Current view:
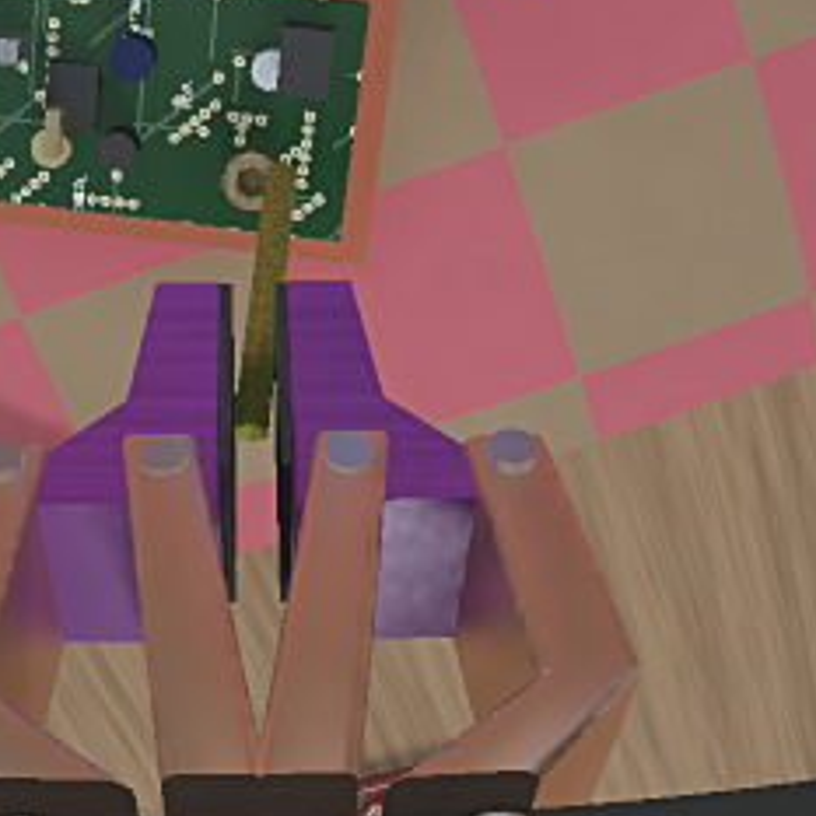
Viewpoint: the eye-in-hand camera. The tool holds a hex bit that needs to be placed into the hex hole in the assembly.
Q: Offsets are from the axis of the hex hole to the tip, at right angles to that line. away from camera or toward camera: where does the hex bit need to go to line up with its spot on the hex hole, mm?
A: away from camera, 6 mm

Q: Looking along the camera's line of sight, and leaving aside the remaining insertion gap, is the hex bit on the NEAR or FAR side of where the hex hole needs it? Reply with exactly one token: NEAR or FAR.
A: NEAR

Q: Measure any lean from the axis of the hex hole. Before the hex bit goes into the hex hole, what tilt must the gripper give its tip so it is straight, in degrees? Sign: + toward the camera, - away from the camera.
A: -32°

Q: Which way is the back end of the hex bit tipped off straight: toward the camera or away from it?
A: The back end is tipped away from the camera.

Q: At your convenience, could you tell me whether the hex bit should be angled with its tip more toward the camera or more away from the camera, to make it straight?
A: Away

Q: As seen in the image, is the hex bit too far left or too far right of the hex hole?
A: Too far right

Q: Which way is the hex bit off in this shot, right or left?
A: It's off to the right.

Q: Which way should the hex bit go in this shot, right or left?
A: It should go left.
